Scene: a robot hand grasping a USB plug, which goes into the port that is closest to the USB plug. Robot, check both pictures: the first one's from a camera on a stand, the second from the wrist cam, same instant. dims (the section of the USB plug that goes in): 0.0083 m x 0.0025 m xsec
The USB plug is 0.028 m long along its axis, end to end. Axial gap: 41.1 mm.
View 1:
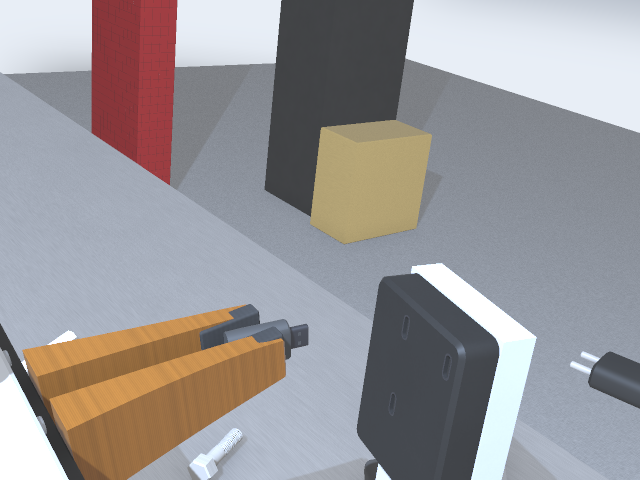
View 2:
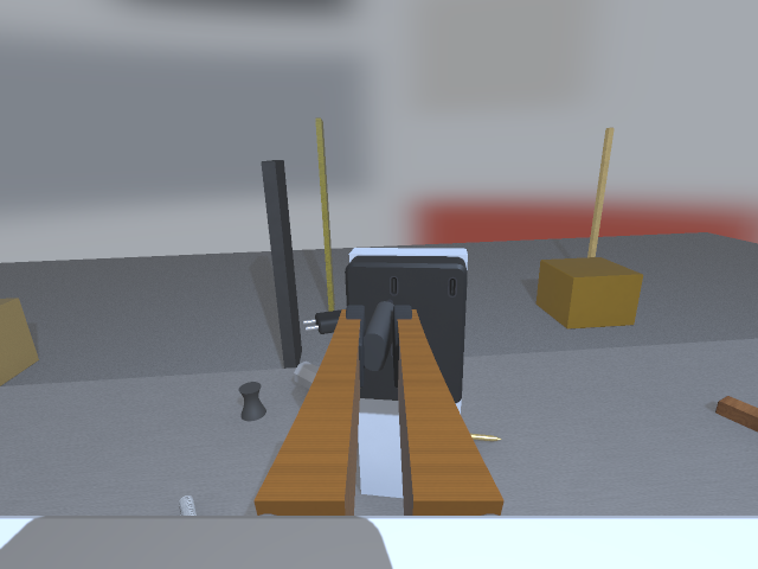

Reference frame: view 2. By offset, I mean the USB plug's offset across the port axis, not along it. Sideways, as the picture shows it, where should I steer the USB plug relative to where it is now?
Further left
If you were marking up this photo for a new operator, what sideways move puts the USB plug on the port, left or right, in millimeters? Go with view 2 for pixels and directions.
Left, 1.5 mm
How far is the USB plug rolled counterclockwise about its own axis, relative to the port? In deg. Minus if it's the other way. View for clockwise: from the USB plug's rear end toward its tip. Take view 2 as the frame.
-2.3
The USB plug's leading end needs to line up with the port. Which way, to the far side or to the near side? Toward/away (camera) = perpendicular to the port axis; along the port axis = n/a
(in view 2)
Far side
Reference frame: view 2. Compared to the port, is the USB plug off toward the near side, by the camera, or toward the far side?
Toward the near side, 5.7 mm.
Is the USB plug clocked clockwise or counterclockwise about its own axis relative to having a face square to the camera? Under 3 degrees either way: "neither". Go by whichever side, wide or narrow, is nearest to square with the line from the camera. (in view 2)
Counterclockwise
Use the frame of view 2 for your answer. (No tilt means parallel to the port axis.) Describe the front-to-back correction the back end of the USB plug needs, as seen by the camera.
Leaning toward the camera
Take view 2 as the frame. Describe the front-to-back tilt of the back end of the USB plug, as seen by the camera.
Leaning away from the camera
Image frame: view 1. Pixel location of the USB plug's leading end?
(307, 334)
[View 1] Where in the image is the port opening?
(405, 327)
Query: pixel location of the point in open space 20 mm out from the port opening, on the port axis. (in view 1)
(356, 334)
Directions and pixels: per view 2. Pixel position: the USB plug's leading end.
(390, 308)
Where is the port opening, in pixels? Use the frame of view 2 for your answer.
(393, 286)
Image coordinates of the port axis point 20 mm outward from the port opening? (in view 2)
(388, 300)
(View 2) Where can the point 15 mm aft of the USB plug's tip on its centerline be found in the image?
(381, 330)
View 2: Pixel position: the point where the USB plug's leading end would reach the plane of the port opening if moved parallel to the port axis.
(400, 276)
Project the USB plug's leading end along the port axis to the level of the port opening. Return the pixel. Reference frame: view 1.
(412, 319)
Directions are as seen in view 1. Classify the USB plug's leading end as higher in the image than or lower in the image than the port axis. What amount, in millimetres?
2.3 mm higher
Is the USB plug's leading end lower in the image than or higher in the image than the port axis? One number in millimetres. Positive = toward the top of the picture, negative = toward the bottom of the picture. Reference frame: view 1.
2.3
